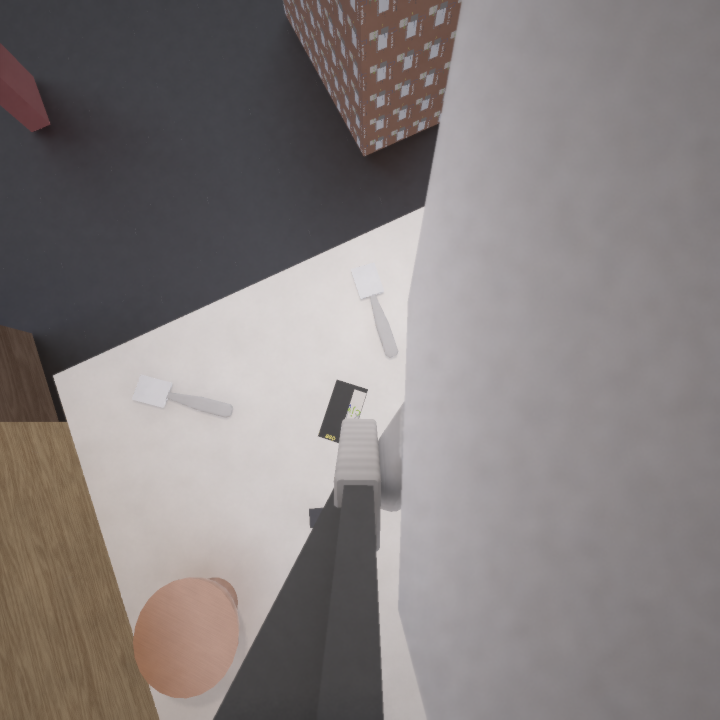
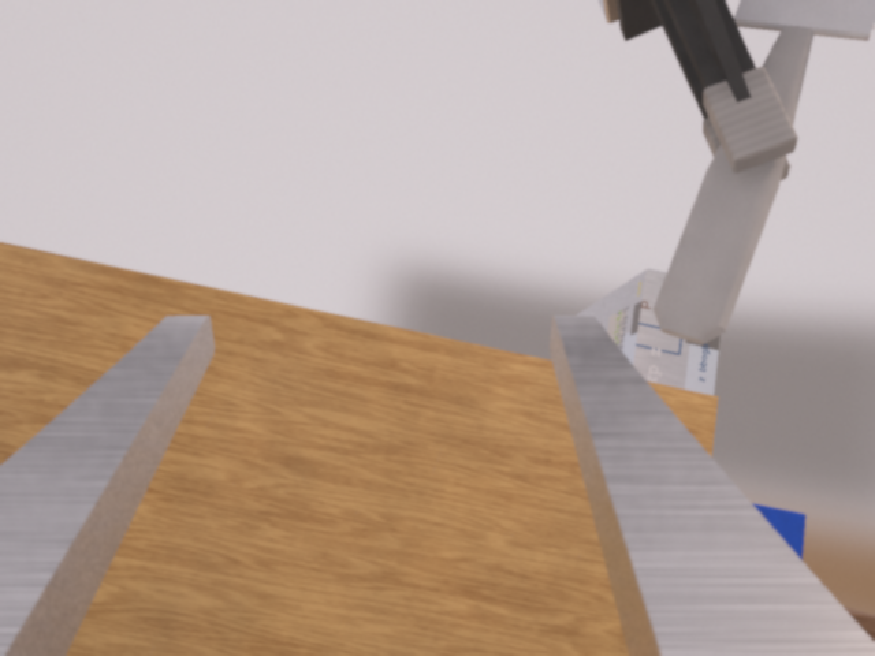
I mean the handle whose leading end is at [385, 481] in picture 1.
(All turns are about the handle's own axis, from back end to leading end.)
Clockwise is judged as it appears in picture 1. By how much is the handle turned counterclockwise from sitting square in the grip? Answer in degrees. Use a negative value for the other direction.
-4
